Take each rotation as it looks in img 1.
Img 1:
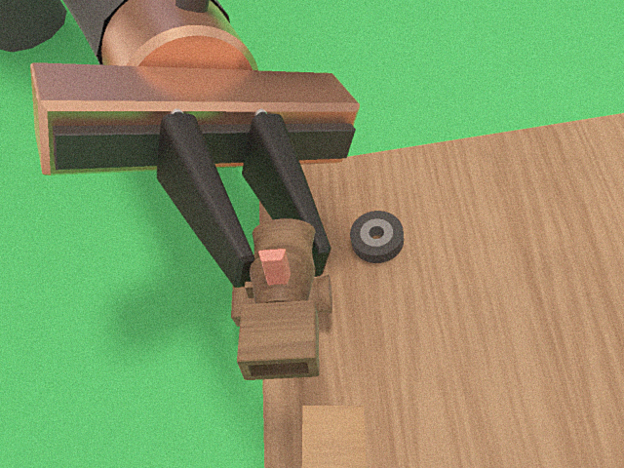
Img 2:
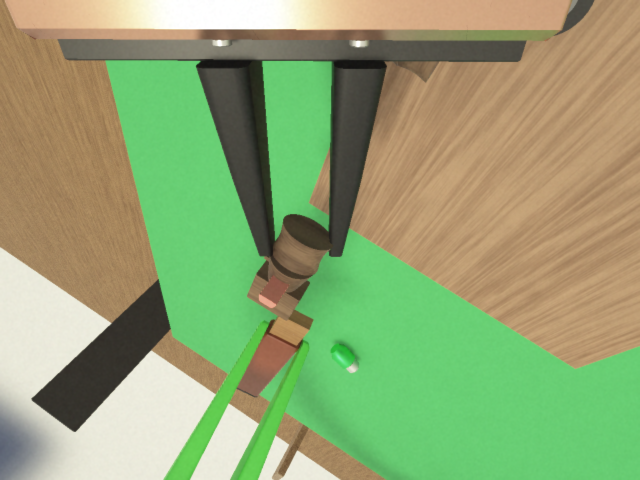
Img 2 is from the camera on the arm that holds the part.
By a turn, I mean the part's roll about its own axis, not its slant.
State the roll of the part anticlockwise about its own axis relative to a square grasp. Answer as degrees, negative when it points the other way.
23
